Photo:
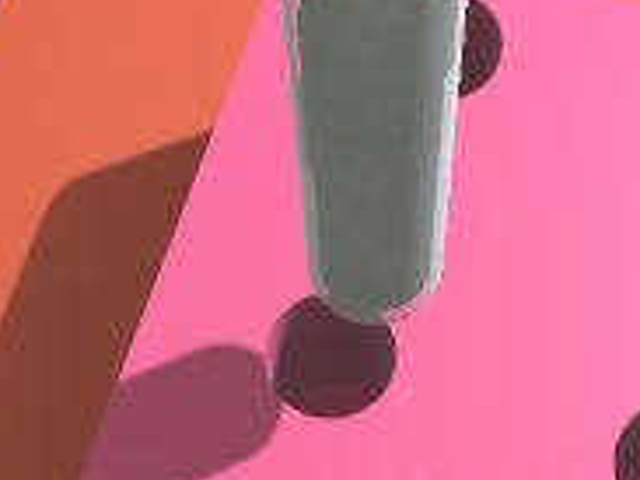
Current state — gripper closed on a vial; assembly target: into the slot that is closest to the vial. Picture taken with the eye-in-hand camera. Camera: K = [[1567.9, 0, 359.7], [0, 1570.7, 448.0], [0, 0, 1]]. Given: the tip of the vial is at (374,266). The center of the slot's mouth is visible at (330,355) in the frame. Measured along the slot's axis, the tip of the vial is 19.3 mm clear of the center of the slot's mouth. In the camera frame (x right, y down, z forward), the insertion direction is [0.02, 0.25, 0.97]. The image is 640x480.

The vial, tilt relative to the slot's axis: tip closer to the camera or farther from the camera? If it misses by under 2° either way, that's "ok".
closer
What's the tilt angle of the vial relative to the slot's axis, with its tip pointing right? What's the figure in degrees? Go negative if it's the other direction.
-0.6
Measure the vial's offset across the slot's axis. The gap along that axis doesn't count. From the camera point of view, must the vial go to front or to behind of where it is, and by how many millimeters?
To front, 3 mm
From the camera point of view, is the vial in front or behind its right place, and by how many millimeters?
Behind, 3 mm
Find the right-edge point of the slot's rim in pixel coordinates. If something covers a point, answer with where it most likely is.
(396,351)
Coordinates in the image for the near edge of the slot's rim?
(334,418)
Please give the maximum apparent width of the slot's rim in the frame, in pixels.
132
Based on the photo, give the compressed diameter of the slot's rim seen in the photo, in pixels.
125
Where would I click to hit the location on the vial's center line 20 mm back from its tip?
(374,174)
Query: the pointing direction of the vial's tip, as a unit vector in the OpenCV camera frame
[0.01, 0.31, 0.95]
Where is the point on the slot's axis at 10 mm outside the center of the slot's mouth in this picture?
(327,326)
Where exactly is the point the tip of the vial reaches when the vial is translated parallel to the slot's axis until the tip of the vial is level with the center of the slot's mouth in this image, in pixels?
(375,327)
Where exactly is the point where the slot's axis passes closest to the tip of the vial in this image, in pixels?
(324,297)
